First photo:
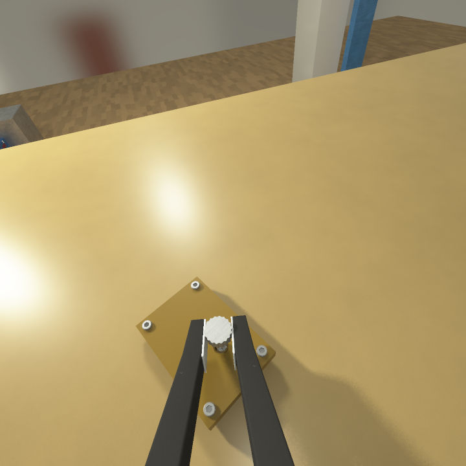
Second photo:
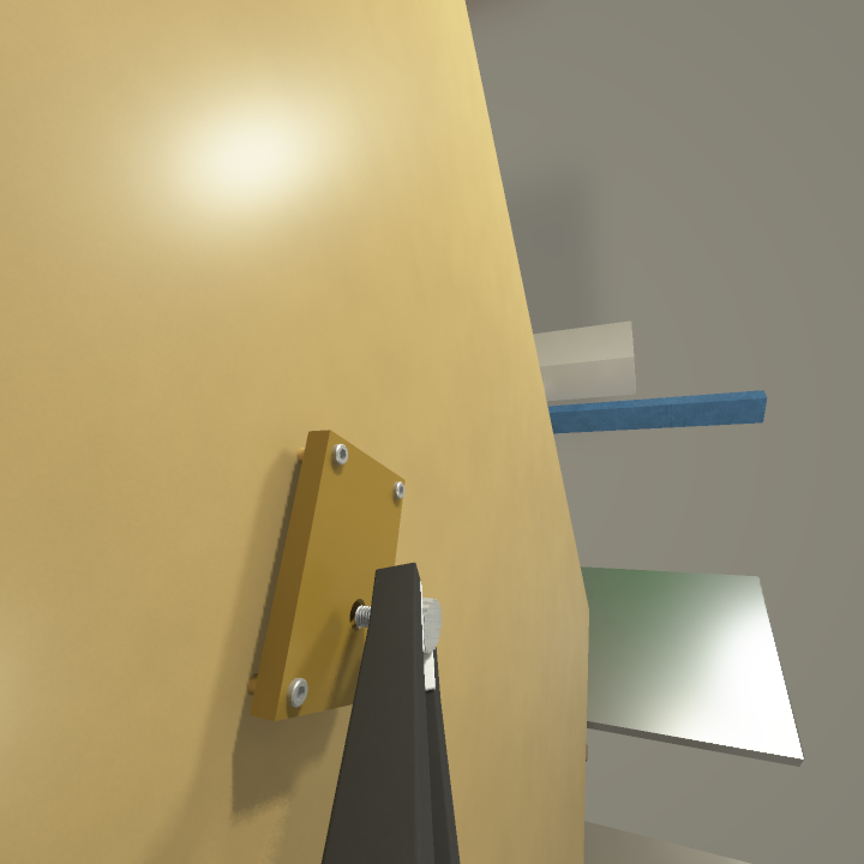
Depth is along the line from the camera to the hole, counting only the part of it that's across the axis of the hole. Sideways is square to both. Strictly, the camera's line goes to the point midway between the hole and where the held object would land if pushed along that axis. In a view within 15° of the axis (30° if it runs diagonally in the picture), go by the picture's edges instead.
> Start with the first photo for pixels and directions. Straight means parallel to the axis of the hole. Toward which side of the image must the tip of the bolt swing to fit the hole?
Right
